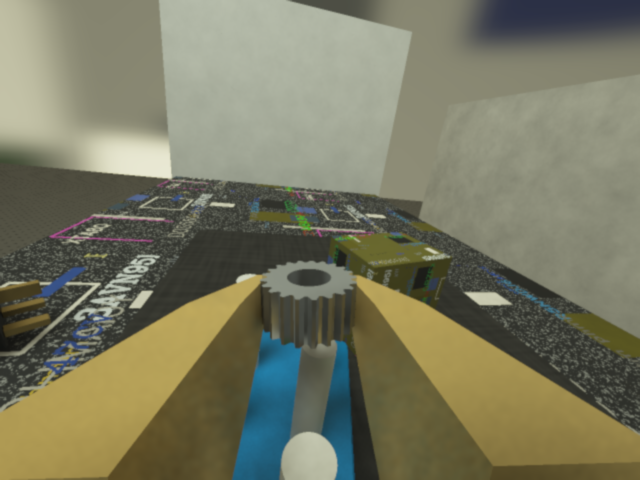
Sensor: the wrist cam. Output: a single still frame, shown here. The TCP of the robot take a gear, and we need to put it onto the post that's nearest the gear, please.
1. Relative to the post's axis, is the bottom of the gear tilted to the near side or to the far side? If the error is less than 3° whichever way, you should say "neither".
near side
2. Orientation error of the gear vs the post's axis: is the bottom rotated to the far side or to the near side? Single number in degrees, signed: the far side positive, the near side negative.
-5
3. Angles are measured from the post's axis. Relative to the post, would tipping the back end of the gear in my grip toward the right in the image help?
Yes
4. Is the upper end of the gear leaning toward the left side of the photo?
Yes
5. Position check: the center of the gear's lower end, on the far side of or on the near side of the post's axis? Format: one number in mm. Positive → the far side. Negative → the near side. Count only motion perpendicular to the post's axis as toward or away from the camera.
-3
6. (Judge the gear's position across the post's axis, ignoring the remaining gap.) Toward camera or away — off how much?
3 mm toward the camera.
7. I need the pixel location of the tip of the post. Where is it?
[319, 344]
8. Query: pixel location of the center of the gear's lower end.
[308, 318]
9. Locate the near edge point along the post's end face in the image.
[318, 358]
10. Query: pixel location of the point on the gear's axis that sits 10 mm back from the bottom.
[309, 289]
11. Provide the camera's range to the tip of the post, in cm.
9.6 cm
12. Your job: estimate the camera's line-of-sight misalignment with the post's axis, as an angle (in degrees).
48
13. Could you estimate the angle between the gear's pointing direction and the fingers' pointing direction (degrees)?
90
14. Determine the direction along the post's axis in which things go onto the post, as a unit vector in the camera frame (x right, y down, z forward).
[-0.13, 0.93, 0.35]
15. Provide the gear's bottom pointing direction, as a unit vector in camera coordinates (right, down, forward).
[-0.02, 0.96, 0.26]
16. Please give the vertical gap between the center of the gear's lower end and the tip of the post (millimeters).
12
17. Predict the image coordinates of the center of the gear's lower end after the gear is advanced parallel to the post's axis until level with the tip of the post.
[304, 349]
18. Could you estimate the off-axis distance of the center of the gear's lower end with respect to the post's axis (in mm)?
6
